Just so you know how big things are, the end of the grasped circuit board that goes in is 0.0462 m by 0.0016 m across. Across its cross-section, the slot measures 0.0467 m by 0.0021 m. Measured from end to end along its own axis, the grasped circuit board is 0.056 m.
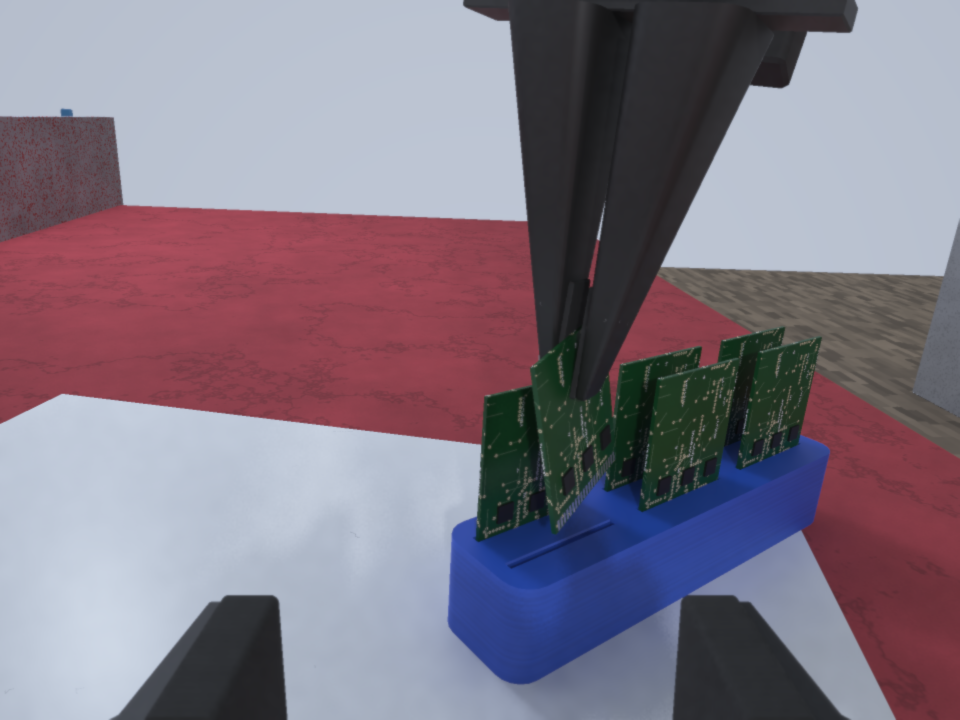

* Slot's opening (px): (564,542)
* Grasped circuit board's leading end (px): (586,493)

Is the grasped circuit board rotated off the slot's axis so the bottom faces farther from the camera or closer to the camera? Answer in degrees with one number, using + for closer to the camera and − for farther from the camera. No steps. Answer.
-6

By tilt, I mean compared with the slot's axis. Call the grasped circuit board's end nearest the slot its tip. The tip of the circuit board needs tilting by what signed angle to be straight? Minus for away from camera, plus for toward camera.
+6°
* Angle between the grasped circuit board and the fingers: 17°
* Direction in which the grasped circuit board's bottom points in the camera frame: [0.15, 0.91, 0.38]

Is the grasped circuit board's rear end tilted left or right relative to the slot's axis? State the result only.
Left
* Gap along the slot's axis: 14.8 mm
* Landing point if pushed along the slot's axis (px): (581,532)
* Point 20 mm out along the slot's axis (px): (569,488)

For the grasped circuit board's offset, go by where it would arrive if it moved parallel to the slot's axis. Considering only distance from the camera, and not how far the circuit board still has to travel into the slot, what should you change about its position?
Move it closer to the camera

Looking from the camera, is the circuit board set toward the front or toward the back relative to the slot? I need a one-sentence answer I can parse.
It is set toward the back.

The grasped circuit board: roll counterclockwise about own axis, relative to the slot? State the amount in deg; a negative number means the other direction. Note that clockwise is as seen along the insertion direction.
+19
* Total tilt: 12°
